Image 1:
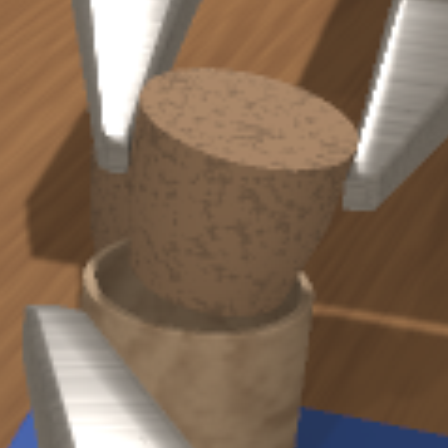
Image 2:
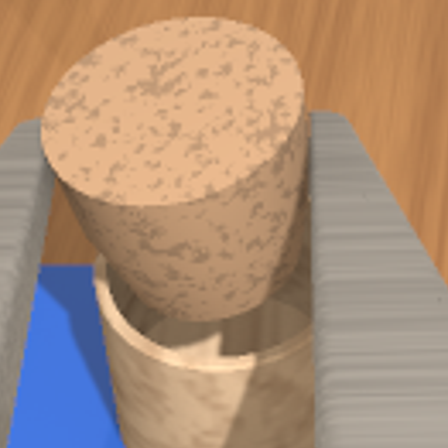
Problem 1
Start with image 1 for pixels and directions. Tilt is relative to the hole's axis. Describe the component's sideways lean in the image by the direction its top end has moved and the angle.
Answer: Right, 7°

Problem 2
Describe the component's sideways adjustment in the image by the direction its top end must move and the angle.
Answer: Left, 7°

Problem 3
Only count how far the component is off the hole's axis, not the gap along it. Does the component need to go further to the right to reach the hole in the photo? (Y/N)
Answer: N

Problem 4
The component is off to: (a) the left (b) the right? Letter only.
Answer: b

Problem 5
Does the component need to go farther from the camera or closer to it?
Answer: Farther from the camera, by 0.8 mm.

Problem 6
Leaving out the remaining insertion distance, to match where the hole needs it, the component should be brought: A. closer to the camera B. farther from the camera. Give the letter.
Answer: B
